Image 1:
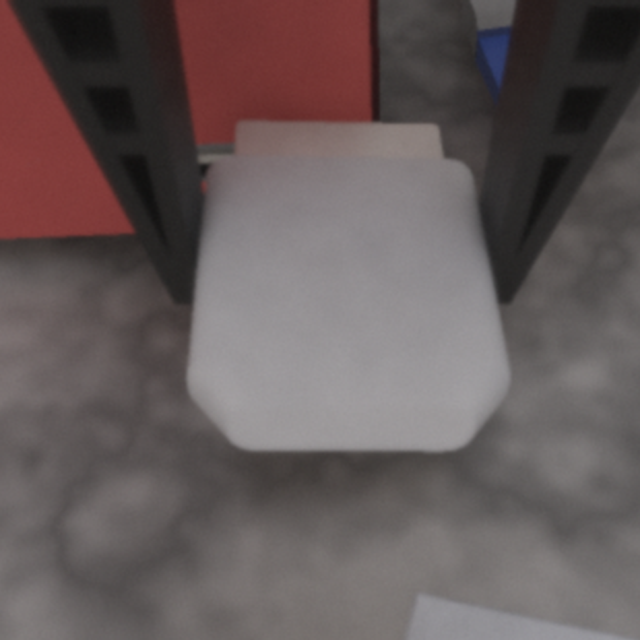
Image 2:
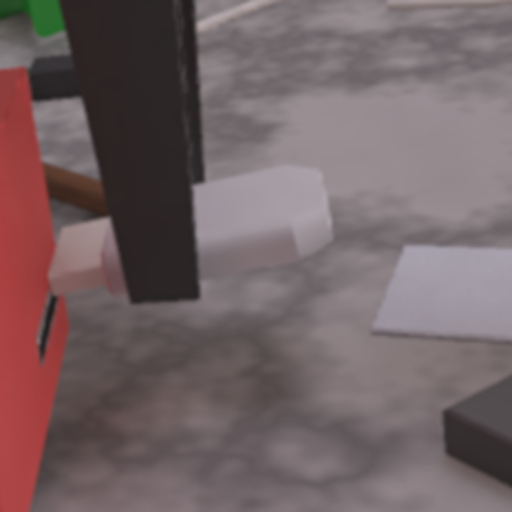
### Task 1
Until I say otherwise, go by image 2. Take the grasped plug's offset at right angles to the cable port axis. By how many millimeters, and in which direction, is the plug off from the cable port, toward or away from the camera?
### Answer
11.2 mm away from the camera
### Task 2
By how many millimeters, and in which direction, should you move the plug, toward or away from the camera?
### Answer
11.2 mm toward the camera
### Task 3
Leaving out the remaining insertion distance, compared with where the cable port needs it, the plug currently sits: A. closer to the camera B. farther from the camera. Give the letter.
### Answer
B
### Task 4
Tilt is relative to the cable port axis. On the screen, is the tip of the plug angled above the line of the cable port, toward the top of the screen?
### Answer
No
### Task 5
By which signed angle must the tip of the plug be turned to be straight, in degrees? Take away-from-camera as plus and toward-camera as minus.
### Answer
-2°
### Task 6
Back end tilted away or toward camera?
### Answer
toward
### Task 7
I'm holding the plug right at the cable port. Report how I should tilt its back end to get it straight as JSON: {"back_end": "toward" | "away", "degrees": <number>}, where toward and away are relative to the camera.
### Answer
{"back_end": "away", "degrees": 2}
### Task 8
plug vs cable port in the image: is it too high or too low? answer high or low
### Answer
high
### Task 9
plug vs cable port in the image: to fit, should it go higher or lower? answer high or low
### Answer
low
